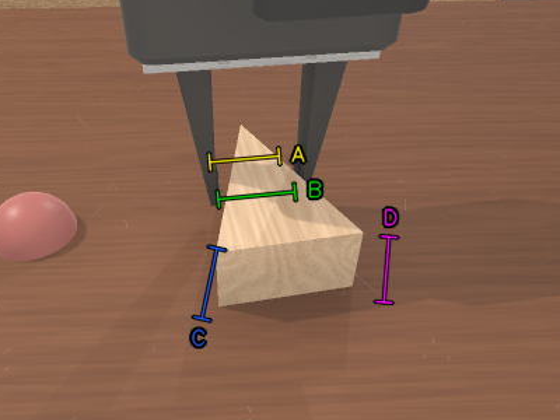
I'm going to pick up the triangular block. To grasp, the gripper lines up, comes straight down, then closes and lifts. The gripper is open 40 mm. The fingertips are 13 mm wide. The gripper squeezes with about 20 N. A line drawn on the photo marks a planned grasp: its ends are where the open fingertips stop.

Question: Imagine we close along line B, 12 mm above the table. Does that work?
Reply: Yes
